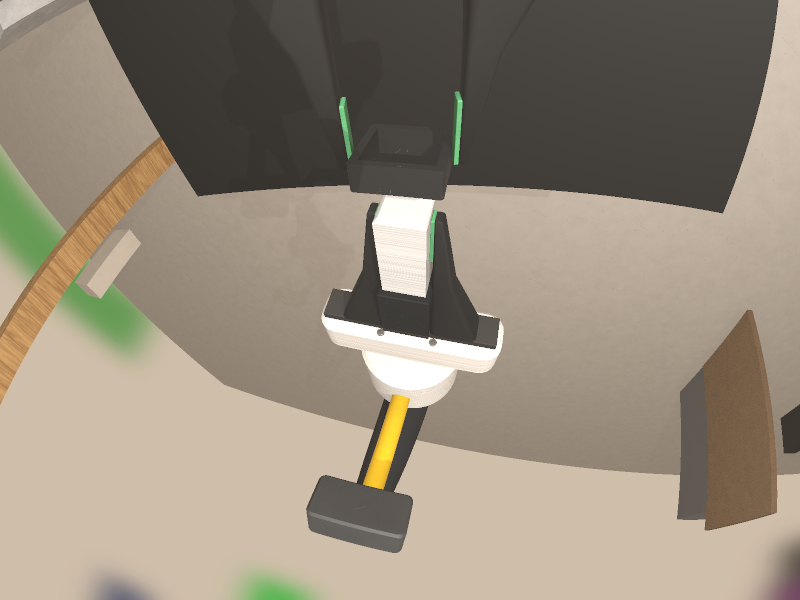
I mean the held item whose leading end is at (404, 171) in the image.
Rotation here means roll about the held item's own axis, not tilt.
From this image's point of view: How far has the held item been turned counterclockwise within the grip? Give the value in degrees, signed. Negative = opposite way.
-13

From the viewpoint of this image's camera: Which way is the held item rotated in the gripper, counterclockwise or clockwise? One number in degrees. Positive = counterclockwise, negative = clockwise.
-13
